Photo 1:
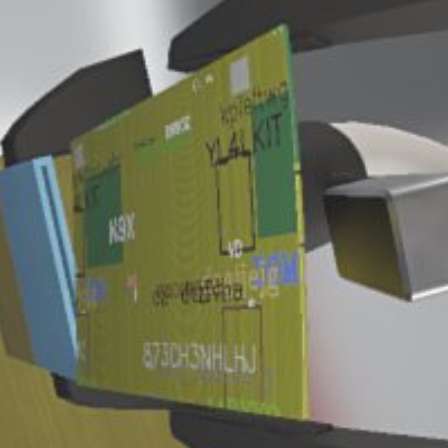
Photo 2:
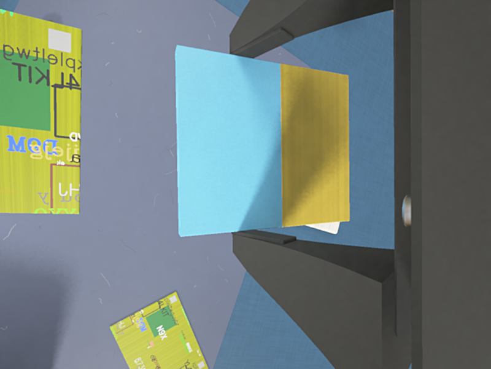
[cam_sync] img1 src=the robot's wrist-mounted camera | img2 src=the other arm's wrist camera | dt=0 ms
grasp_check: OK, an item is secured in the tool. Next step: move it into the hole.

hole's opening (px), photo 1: (66, 270)
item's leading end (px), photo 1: (76, 262)
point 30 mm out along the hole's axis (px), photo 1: (114, 273)
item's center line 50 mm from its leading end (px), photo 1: (180, 241)
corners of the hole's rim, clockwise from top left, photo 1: (41, 169), (46, 168), (90, 369), (86, 370)
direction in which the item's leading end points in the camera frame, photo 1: [-0.27, 0.08, 0.96]
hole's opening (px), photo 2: (177, 142)
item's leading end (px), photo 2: (80, 128)
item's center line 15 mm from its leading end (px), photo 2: (17, 120)
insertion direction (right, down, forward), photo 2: [0.93, -0.02, 0.37]
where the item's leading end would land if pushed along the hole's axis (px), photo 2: (175, 133)
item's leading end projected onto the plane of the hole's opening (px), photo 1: (36, 261)
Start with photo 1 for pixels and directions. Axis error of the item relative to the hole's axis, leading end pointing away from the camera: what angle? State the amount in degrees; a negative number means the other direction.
1
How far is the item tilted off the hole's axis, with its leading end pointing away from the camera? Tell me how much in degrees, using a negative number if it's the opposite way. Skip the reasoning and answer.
1
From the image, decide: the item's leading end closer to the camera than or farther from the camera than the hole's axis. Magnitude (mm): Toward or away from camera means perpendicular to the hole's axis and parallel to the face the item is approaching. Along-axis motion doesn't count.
closer, 8.3 mm
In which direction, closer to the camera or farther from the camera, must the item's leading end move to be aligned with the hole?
farther
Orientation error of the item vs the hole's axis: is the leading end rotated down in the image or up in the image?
down
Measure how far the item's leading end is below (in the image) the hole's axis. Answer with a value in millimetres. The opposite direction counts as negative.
-2.0
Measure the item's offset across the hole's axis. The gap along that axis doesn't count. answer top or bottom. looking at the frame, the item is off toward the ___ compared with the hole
top
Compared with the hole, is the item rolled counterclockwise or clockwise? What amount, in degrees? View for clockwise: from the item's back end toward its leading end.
clockwise, 13°
